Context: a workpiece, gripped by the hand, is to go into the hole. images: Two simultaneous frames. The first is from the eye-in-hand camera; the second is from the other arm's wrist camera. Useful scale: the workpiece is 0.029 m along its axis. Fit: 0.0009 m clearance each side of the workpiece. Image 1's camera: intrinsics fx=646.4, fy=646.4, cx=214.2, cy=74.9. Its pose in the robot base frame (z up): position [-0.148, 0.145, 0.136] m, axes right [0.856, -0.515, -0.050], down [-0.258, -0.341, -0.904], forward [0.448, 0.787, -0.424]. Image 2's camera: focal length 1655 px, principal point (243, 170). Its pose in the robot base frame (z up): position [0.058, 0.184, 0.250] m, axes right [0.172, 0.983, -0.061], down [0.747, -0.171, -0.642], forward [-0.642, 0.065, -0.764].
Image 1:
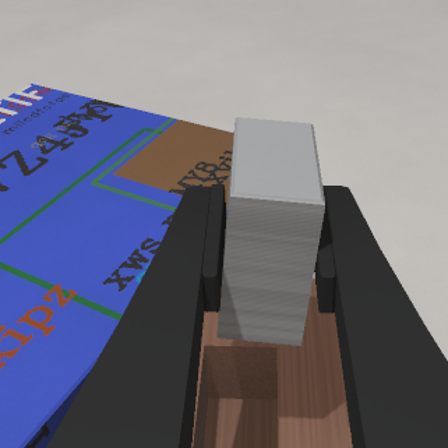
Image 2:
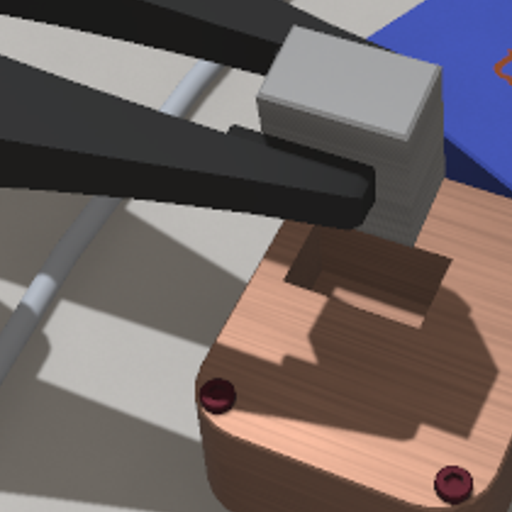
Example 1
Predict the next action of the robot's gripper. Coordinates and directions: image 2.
Tilt the workpiece's tail end 3° to the right and 6° further from the camera, pivoting on its leading end. Shift the workpiece 1 mm to the right and 4 mm further from the camera. Then push it straight in.
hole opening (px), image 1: (237, 397)
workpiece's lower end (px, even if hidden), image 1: (258, 292)
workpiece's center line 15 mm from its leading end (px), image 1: (267, 224)
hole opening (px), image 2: (367, 270)
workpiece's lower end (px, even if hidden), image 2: (359, 192)
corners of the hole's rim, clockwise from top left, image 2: (319, 215), (453, 259), (419, 328), (282, 281)
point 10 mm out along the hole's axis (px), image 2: (367, 233)
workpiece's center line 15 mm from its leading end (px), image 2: (354, 136)
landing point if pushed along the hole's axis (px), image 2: (361, 291)
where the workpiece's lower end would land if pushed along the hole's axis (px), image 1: (261, 395)
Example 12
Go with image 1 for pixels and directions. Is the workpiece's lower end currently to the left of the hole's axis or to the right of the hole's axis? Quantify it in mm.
right, 5 mm
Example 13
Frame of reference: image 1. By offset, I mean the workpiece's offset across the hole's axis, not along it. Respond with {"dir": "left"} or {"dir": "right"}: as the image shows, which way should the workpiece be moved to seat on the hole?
{"dir": "left"}
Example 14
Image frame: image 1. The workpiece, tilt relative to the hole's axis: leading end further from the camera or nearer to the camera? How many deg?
further, 1°
